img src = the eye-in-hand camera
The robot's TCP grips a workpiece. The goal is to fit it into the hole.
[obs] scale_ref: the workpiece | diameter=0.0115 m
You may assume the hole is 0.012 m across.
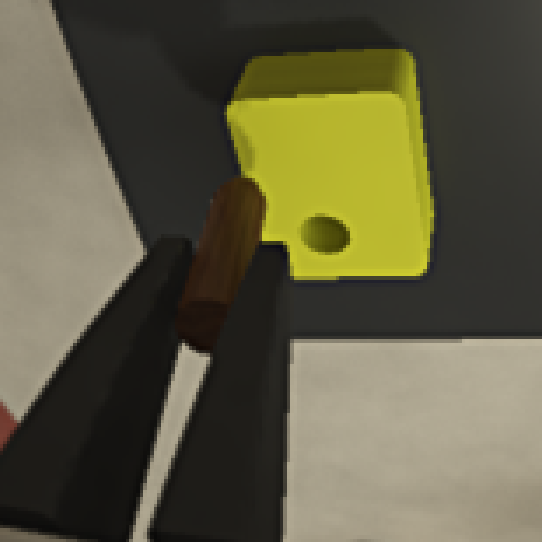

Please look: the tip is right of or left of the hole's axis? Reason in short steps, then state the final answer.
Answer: Tip at [243, 190], hole at [324, 235]
Gap along the axis ≈ 6.1 mm
Pushed straight in, it lands at [250, 172]
Its miss has a component of 89.6 px left
Scale that way ≈ 4.46 px/mm
Offset = 89.6 / 4.46 = 20.1 mm
=> left

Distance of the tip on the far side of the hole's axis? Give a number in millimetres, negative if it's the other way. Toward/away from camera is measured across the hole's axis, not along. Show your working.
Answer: Tip at [243, 190], hole at [324, 235]
Gap along the axis ≈ 6.1 mm
Pushed straight in, it lands at [250, 172]
Its miss has a component of 37.9 px towards the camera
Scale that way ≈ 3.32 px/mm
Offset = 37.9 / 3.32 = 11.4 mm
=> -11.4

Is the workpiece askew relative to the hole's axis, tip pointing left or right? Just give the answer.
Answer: left

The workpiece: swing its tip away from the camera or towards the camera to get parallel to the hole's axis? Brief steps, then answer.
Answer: Tip at [243, 190]
50 mm back along its center line: [209, 324]
If it were straight, that would be at [179, 371]
The difference has a component of 45.6 px towards the camera
At about 3.56 px/mm, that's 45.6 / 3.56 = 12.8 mm
Its tail end leans asin(12.8 / 50) = 15° that way, so its tip points away from the camera
=> towards
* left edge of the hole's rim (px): [299, 227]
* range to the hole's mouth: 20.2 cm
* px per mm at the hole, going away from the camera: 3.2
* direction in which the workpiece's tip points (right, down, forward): [-0.07, -0.51, 0.85]
